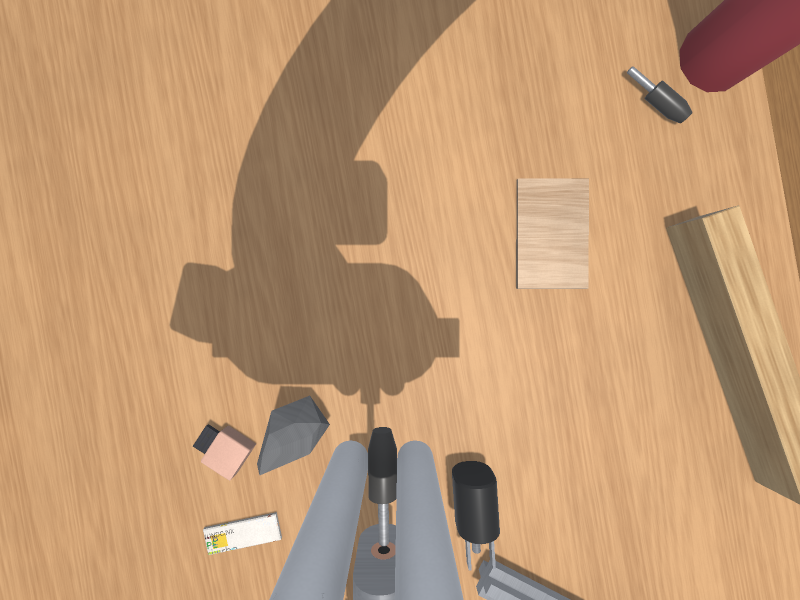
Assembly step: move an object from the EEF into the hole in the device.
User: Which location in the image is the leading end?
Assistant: (384, 543)

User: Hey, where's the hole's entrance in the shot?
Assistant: (384, 550)

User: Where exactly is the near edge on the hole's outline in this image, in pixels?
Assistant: (384, 554)

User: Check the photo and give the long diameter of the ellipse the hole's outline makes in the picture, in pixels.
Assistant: 12

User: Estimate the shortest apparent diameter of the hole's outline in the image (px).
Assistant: 8

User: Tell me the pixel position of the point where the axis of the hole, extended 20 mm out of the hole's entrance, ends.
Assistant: (383, 496)

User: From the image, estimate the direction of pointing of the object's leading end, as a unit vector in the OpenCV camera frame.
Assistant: [0.02, 1.00, 0.00]

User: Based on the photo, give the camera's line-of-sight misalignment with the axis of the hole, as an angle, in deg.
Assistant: 55

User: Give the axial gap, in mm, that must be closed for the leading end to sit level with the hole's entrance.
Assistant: 2 mm

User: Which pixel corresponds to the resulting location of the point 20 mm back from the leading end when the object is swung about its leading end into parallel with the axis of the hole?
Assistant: (384, 490)

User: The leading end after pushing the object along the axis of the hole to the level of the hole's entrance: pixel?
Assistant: (384, 549)

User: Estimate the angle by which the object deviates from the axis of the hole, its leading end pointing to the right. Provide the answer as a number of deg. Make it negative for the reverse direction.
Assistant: 1

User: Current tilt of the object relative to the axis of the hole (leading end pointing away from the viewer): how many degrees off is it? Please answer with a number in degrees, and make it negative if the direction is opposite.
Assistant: 0
